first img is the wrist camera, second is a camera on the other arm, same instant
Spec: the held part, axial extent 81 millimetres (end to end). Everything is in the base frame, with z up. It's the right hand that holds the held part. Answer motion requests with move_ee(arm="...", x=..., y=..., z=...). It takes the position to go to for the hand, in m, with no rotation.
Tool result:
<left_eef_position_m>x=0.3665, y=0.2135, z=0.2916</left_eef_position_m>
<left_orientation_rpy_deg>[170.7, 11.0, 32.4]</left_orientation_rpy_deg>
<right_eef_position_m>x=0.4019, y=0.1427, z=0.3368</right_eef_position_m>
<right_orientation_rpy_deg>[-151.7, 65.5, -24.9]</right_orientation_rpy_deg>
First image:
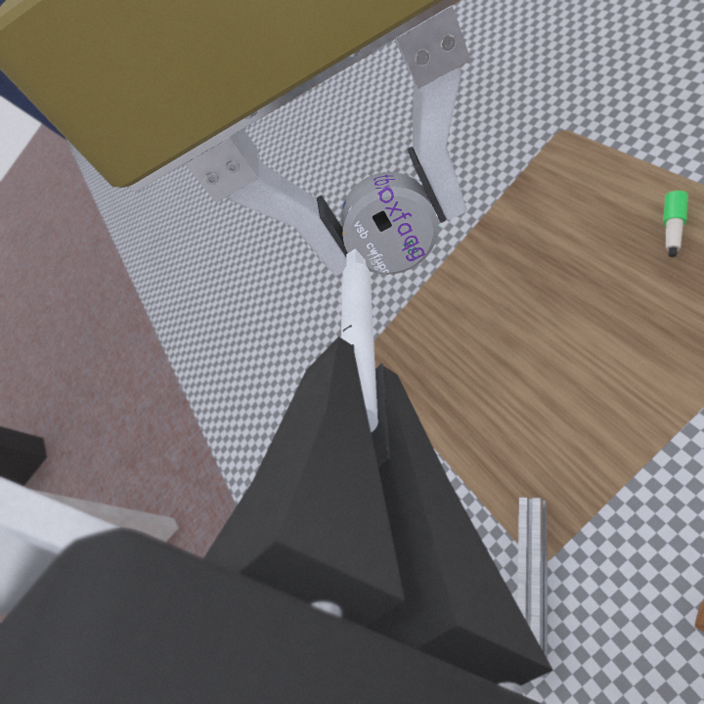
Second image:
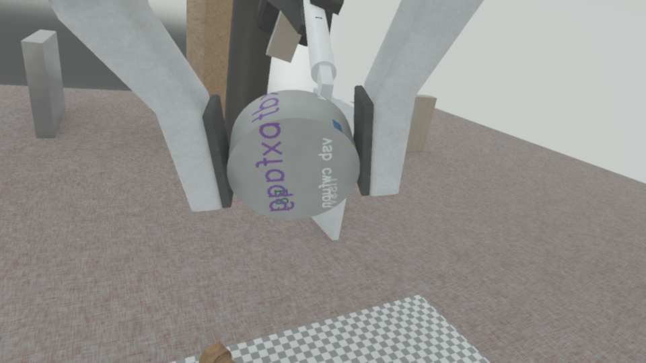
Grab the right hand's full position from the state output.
x=0.4019, y=0.1427, z=0.3368
